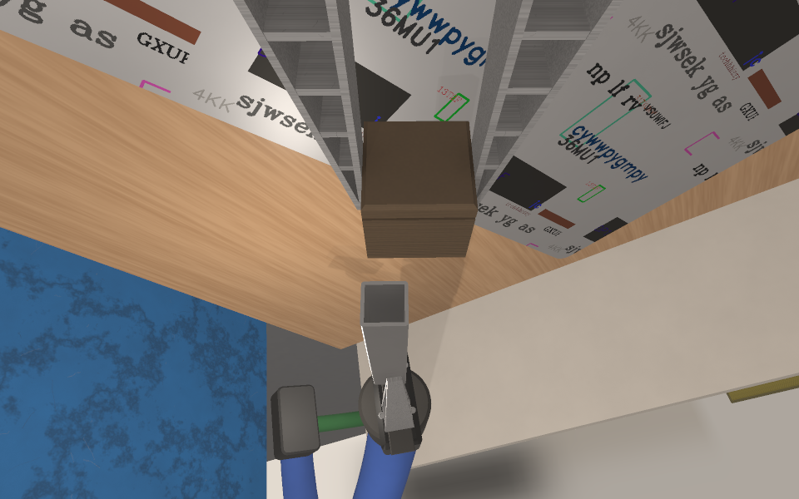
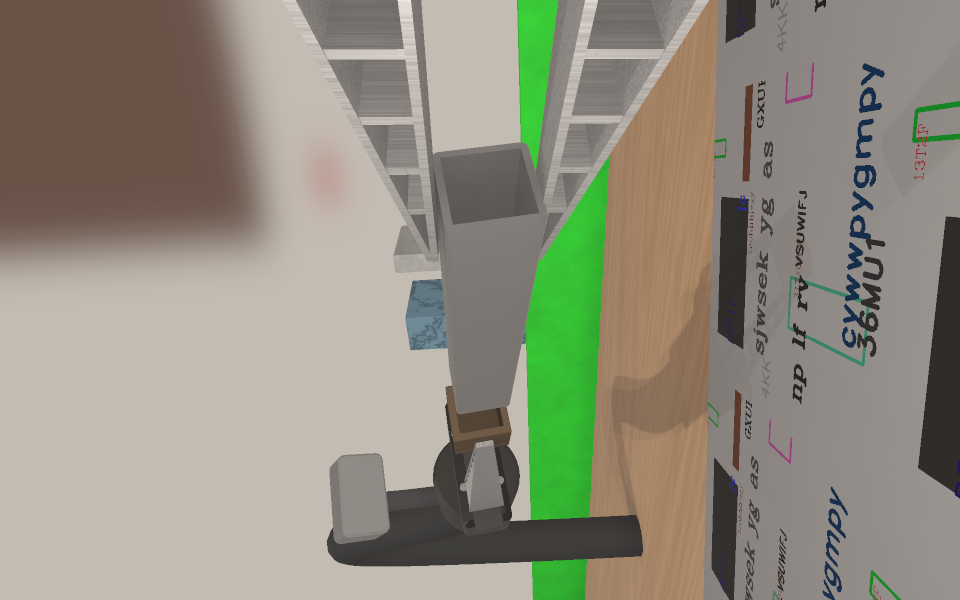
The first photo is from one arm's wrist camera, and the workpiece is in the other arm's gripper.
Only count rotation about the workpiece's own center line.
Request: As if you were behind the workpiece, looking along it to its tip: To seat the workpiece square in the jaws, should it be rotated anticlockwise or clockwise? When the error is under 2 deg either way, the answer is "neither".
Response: clockwise

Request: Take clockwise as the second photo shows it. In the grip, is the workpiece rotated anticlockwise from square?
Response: yes

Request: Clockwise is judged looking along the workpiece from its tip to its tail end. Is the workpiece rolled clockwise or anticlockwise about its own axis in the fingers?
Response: clockwise

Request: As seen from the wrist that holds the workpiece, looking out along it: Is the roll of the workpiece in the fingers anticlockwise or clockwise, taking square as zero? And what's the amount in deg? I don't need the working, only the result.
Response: anticlockwise, 9 deg
